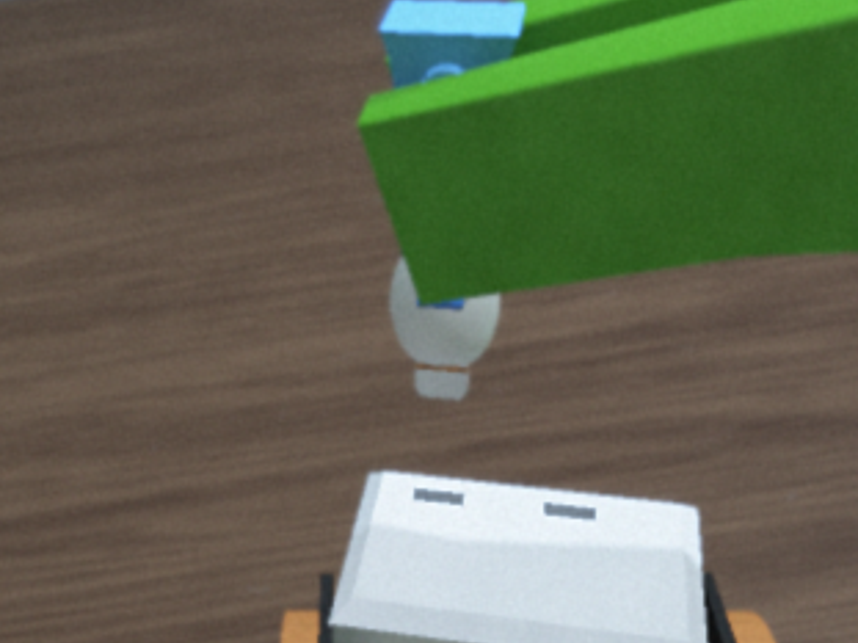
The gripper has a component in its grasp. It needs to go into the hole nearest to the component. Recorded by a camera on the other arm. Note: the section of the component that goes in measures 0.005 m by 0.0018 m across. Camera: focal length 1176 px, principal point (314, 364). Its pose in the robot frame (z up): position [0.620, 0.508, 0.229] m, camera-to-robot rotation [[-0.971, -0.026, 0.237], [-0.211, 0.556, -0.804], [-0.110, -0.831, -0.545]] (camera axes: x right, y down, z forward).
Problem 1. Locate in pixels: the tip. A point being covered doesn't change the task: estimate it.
(441, 394)
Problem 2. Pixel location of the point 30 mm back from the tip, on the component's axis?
(450, 100)
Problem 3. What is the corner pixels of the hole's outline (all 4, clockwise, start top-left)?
(414, 487), (464, 493), (462, 505), (411, 500)
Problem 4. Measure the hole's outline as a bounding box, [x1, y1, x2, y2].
[411, 487, 464, 505]
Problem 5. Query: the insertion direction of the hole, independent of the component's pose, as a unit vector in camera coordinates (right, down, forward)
[0.03, 0.83, 0.56]
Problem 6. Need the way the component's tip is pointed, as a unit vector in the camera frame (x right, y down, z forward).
[0.04, 0.82, 0.57]
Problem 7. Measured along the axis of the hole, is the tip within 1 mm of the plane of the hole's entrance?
No
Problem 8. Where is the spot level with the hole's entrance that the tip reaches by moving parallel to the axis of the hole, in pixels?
(438, 497)
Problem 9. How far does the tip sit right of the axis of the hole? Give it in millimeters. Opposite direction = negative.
0.0
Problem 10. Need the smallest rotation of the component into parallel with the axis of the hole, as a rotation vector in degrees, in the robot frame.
[0, 0, 0]
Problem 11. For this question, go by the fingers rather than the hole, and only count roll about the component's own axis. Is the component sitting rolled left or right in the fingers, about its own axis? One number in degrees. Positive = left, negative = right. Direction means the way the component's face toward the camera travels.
0
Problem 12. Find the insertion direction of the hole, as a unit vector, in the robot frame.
[0.08, 0.00, -1.00]
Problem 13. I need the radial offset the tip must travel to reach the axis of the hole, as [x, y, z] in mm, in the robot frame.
[0.0, -0.1, 0.0]
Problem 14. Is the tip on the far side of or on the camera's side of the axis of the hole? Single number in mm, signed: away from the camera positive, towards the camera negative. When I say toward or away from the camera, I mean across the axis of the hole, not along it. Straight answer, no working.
-0.1
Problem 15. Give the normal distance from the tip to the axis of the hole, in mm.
0.1 mm
